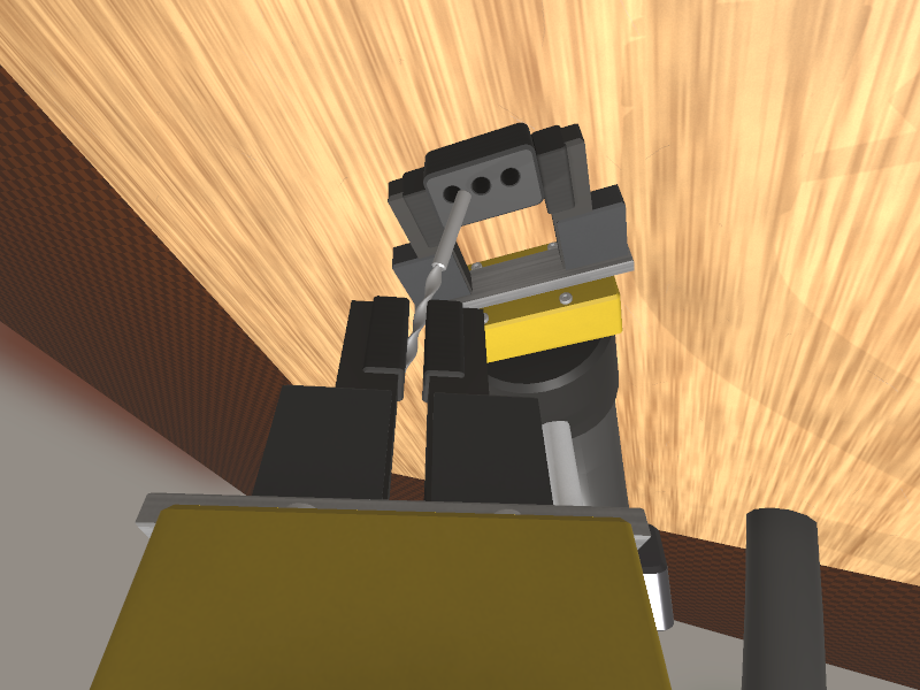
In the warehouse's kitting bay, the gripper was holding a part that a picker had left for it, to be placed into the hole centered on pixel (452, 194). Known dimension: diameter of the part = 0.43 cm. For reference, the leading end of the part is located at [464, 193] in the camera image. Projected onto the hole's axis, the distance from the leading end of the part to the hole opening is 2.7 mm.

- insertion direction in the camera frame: [-0.02, -0.73, 0.68]
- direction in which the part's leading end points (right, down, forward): [0.29, -0.91, 0.29]
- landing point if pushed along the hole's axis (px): [464, 188]

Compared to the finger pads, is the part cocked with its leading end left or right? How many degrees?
right, 15°

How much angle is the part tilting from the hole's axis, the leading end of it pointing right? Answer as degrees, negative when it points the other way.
19

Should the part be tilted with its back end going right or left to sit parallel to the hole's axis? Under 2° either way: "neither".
right

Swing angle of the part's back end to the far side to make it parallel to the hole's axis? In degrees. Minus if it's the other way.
-25

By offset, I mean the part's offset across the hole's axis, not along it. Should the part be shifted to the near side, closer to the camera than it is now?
No

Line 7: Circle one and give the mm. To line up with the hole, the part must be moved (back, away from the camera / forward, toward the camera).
Back, away from the camera, 1.8 mm
